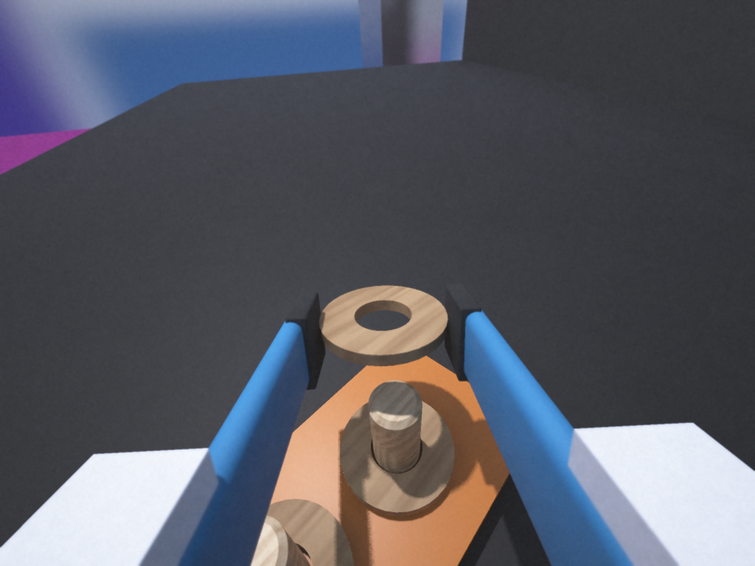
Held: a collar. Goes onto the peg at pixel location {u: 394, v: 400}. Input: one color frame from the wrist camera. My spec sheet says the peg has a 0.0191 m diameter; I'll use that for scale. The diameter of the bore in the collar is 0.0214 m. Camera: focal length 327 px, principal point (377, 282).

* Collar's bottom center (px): (383, 324)
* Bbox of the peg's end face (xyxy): [373, 381, 416, 421]
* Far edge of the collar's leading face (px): (382, 295)
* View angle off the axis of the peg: 31°
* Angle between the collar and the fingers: 82°
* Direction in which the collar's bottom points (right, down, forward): [0.05, 0.89, 0.44]
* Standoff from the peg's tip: 13.7 mm
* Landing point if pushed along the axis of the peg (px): (384, 348)
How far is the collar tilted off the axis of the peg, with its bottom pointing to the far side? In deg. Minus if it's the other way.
-13
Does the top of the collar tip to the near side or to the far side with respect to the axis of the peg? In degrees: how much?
13° to the far side
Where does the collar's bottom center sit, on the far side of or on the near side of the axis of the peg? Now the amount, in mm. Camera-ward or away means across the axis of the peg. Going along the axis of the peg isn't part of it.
23.3 mm to the far side
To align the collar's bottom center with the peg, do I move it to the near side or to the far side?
Near side
